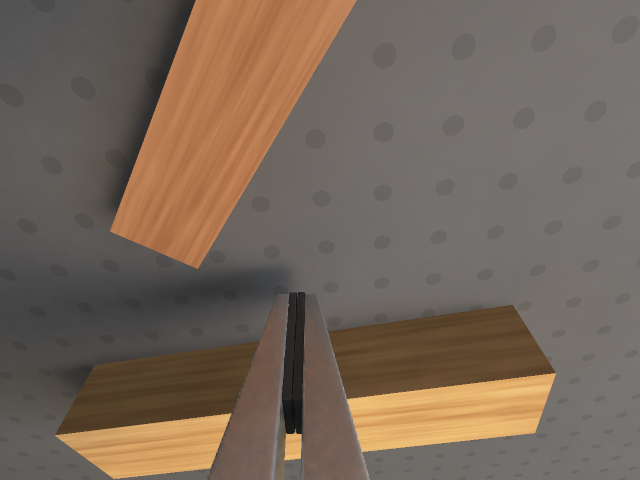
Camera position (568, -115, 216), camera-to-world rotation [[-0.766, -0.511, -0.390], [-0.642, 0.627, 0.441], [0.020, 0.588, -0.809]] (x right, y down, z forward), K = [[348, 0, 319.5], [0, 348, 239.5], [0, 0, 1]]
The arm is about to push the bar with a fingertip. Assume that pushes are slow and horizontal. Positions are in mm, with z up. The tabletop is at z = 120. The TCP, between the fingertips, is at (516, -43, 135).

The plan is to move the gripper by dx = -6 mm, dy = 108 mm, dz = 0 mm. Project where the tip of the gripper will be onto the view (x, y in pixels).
(170, 435)

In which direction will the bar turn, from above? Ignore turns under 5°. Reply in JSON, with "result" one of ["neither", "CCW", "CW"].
{"result": "CCW"}
